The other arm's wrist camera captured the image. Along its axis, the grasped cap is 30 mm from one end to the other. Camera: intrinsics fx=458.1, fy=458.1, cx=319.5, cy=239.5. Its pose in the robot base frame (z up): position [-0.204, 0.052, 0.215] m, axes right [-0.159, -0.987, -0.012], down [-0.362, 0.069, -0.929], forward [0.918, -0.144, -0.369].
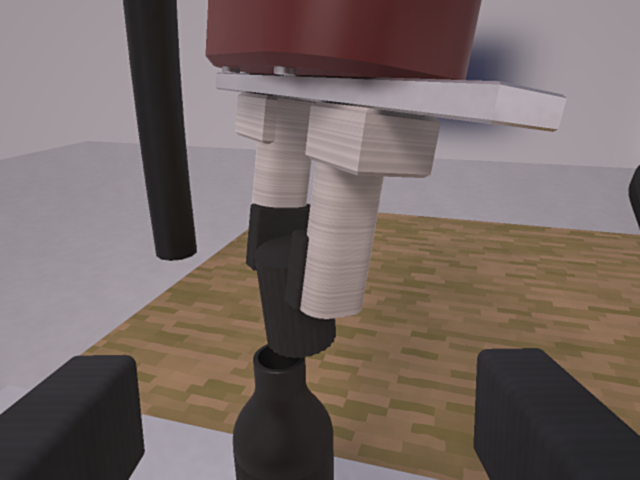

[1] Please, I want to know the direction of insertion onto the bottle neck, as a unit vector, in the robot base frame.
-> [0.00, 0.00, -1.00]
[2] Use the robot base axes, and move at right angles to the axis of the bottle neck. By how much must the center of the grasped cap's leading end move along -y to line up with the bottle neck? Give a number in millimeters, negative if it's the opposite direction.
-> -7.5
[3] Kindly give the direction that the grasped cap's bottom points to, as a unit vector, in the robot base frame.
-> [0.04, -0.07, -1.00]
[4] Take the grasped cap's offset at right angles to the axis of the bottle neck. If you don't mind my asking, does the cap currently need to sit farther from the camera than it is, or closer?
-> closer
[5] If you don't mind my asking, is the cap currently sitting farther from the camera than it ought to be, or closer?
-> farther
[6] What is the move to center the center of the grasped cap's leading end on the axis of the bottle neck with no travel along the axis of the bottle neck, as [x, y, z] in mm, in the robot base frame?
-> [-0.9, 7.5, 0.0]
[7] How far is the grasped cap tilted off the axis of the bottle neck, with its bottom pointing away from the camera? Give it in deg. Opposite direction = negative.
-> 3
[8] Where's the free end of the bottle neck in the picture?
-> (279, 356)
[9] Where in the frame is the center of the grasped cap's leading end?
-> (301, 335)
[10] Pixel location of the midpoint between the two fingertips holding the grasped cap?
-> (298, 281)
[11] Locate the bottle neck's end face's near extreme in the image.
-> (279, 372)
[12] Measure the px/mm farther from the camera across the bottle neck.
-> 1.9
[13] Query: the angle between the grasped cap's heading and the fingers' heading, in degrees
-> 14
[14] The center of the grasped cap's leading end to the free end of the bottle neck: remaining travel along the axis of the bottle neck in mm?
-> 6.4 mm
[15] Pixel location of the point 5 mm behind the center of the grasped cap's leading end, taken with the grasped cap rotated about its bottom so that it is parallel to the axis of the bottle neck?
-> (301, 321)
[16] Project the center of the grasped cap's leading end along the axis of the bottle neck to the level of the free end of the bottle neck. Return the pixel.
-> (302, 352)
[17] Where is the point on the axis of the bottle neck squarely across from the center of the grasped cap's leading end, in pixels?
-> (278, 339)
